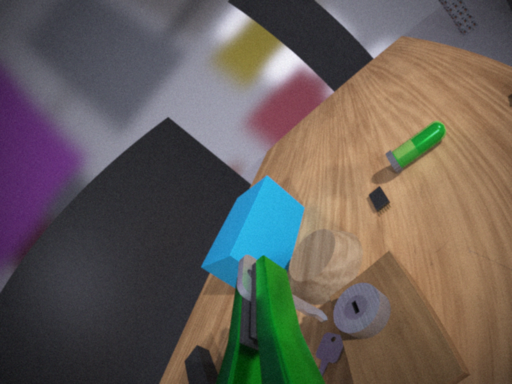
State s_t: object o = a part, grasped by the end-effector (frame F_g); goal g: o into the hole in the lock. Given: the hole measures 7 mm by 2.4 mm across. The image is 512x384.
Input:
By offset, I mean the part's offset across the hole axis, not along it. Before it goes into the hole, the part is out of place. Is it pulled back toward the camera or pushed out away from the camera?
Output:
Pushed out

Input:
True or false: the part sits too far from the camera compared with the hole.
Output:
True

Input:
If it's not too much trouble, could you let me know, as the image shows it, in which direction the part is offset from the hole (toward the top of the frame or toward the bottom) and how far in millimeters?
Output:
Toward the bottom of the frame, 11 mm
